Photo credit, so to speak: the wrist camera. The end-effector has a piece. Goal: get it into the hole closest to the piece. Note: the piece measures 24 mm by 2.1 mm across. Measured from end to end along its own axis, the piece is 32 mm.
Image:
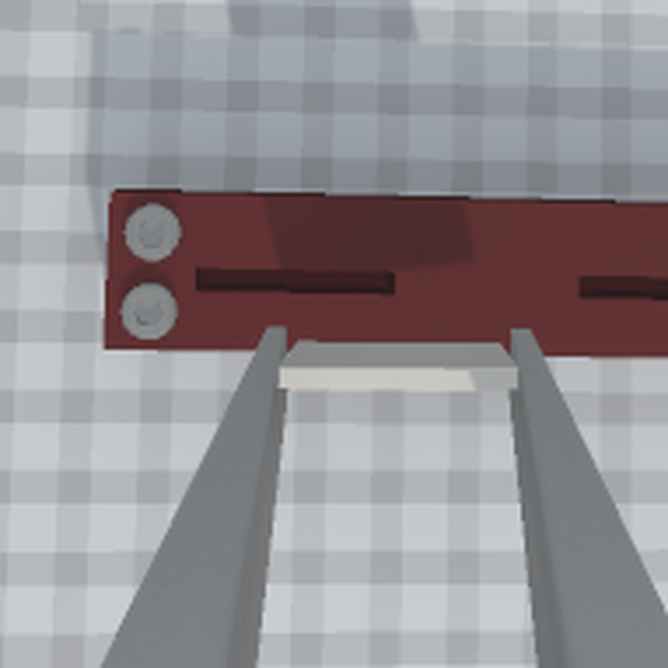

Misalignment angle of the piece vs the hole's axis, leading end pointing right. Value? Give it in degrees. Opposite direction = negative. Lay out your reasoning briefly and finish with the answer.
Leading end at [398, 351]
30 mm back along its center line: [398, 376]
If it were straight, that would be at [426, 388]
The difference has a component of 27.7 px left
At about 9.9 px/mm, that's 27.7 / 9.9 = 2.8 mm
Its rear end leans asin(2.8 / 30) = 5° that way, so its leading end points right
=> 5

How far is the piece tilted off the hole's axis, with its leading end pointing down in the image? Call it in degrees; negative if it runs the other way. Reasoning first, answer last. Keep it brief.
Leading end at [398, 351]
30 mm back along its center line: [398, 376]
If it were straight, that would be at [426, 388]
The difference has a component of 12.3 px up in the image
At about 10.18 px/mm, that's 12.3 / 10.18 = 1.2 mm
Its rear end leans asin(1.2 / 30) = 2° that way, so its leading end points down in the image
=> 2

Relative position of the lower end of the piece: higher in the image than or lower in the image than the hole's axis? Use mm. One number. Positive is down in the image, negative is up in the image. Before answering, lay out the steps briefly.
Leading end at [398, 351], hole at [296, 281]
Gap along the axis ≈ 7.7 mm
Pushed straight in, it lands at [392, 343]
Its miss has a component of 62.9 px down in the image
Scale that way ≈ 8.25 px/mm
Offset = 62.9 / 8.25 = 7.6 mm
=> 7.6

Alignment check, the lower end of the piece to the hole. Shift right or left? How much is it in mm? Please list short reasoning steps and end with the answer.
Leading end at [398, 351], hole at [296, 281]
Gap along the axis ≈ 7.7 mm
Pushed straight in, it lands at [392, 343]
Its miss has a component of 96.8 px right
Scale that way ≈ 8.09 px/mm
Offset = 96.8 / 8.09 = 12.0 mm
=> Left, 12.0 mm
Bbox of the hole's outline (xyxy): [195, 267, 396, 294]
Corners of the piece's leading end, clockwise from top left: [297, 341], [499, 342], [499, 361], [297, 359]
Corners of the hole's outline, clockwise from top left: [196, 267], [396, 272], [395, 294], [195, 291]
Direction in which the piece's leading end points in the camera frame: [0.01, 0.16, 0.99]
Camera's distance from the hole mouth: 20.4 cm
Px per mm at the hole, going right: 8.1
